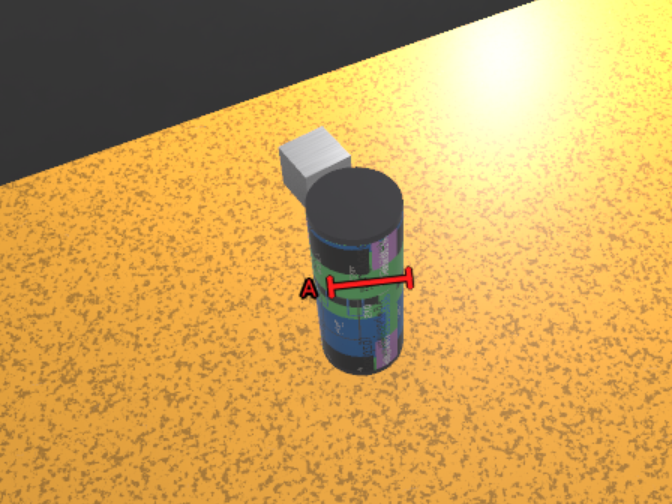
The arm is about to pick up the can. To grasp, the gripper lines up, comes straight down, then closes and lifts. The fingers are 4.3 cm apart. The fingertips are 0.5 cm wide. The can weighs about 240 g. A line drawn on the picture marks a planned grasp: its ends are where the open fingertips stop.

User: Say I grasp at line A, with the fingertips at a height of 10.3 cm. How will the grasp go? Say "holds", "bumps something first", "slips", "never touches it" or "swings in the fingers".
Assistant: never touches it
